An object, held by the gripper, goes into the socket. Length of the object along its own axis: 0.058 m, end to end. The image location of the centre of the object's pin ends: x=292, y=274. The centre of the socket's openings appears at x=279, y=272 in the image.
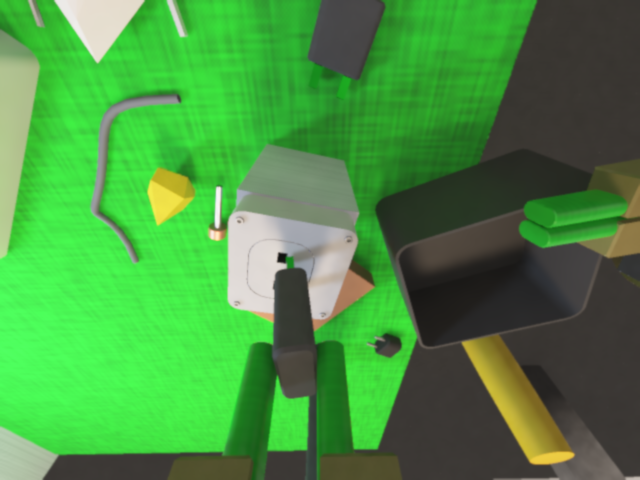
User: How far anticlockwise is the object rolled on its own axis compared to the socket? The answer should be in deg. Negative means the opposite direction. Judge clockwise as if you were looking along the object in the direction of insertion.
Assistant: 14
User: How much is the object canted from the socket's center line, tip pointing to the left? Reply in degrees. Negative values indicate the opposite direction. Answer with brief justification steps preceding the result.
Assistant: Tip at x=292, y=274
50 mm back along its center line: x=296, y=357
If it were straight, that would be at x=282, y=357
The difference has a component of 14.7 px to the right
At about 2.4 px/mm, that's 14.7 / 2.4 = 6.1 mm
Its back end leans asin(6.1 / 50) = 7° that way, so its tip points to the left
Answer: 7
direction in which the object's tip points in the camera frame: [-0.13, -0.58, 0.80]
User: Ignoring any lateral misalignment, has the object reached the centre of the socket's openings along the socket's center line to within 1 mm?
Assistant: yes
